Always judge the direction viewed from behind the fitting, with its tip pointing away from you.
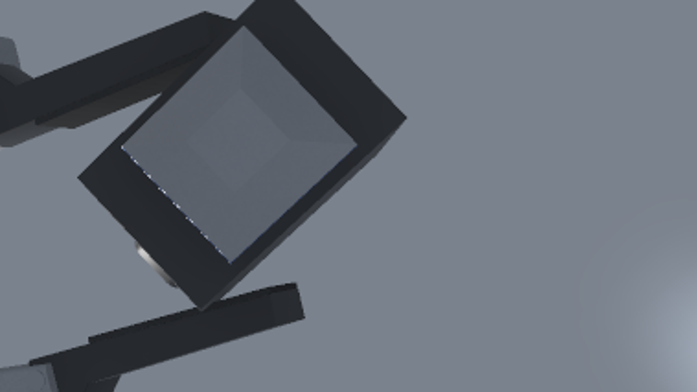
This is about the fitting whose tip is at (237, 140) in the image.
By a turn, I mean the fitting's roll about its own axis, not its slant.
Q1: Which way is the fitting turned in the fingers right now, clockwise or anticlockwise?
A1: Clockwise
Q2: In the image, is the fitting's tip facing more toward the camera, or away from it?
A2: Toward
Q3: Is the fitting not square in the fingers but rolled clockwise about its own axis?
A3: Yes
